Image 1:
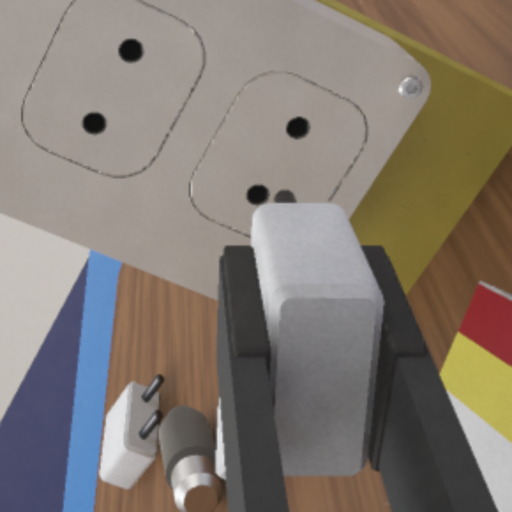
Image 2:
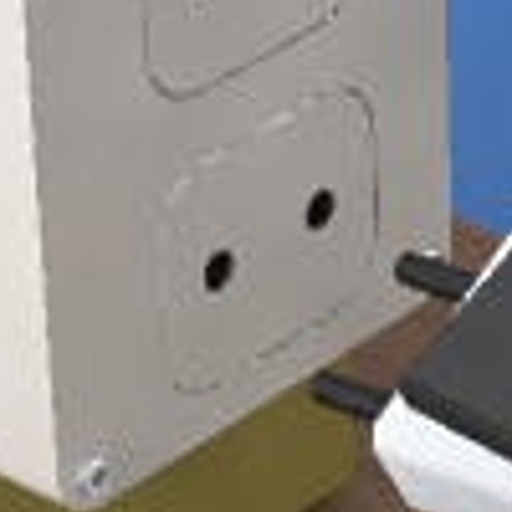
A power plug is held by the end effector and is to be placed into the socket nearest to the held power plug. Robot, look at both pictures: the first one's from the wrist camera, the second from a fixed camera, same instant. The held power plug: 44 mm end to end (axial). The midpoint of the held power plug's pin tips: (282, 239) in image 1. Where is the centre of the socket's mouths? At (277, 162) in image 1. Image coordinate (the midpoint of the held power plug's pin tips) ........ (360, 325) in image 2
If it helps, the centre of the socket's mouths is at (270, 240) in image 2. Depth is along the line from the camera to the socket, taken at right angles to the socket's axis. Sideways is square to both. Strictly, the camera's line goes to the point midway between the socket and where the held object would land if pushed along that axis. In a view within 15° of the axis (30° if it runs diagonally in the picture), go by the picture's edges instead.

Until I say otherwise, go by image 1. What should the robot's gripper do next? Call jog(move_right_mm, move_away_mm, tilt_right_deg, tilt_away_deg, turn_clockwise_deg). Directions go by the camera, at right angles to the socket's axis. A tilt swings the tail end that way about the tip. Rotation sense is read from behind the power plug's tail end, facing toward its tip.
jog(5.0, -5.6, 2, 3, 27)
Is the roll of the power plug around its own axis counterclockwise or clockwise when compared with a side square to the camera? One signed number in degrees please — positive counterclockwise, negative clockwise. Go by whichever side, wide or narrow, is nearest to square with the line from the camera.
-15
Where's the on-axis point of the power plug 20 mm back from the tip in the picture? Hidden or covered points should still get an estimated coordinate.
(297, 296)
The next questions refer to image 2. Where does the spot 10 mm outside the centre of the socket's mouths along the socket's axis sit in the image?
(329, 265)
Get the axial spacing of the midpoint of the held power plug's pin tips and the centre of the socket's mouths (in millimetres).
21.7
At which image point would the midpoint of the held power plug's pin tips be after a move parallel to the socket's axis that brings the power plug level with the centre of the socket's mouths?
(230, 269)
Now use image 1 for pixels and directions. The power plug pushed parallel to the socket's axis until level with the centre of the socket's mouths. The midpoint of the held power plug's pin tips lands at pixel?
(265, 189)
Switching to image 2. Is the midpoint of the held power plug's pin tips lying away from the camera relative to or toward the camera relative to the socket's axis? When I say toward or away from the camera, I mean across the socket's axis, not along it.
toward
